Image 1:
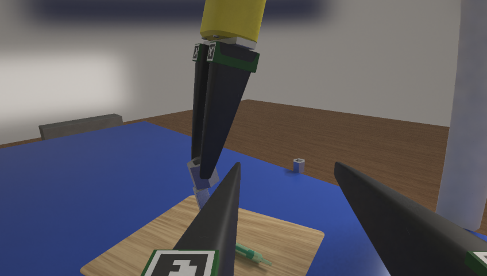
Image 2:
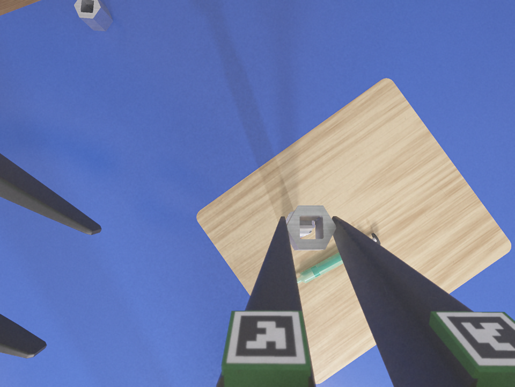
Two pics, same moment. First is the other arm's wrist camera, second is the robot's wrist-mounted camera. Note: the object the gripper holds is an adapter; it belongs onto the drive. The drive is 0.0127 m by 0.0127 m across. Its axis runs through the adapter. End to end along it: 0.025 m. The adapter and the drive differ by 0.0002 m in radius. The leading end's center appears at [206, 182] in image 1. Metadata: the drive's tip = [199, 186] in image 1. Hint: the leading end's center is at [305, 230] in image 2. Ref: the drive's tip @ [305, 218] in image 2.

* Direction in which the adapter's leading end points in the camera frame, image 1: [0.23, 0.91, 0.34]
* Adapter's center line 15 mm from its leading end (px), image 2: [308, 228]
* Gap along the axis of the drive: 1 mm
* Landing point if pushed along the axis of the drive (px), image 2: [304, 231]
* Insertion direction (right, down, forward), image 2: [0.03, 0.19, 0.98]
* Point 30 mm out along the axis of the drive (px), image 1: [191, 160]
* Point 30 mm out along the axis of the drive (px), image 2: [311, 212]
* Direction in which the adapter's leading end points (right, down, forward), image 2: [0.00, 0.21, 0.98]

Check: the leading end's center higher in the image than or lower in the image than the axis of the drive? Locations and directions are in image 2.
Lower

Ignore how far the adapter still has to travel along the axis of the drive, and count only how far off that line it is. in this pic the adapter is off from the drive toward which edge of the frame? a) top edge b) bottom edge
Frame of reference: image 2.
b
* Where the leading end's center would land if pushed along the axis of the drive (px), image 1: [206, 183]
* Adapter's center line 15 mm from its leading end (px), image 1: [202, 169]
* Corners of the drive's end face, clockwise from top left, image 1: [193, 186], [202, 182], [205, 186], [196, 190]

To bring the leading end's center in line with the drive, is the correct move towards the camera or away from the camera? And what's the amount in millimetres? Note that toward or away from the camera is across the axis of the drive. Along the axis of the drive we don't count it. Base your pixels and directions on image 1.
Towards, 1 mm
